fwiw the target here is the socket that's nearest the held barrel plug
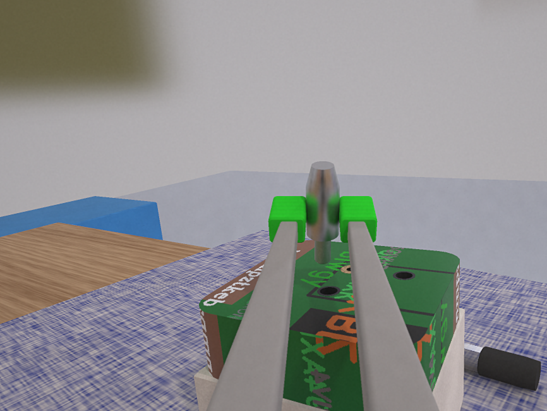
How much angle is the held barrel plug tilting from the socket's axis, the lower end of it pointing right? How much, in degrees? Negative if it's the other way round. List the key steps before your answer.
Lower end at [322, 261]
30 mm back along its center line: [322, 179]
If it were straight, that would be at [316, 173]
The difference has a component of 5.7 px right
At about 3.2 px/mm, that's 5.7 / 3.2 = 1.8 mm
Its rear end leans asin(1.8 / 30) = 3° that way, so its lower end points left
Answer: -3
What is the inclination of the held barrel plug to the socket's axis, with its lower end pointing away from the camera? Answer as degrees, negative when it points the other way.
14
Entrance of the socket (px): [328, 291]
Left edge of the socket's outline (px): [319, 291]
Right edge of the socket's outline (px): [337, 290]
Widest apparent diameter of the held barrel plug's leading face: 11 px
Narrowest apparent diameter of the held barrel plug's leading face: 6 px
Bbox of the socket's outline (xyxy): [319, 287, 337, 294]
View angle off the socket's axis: 65 deg
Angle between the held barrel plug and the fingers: 90 deg
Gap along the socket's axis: 12.2 mm
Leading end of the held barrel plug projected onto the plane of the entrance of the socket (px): [325, 294]
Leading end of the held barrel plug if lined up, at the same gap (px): [326, 258]
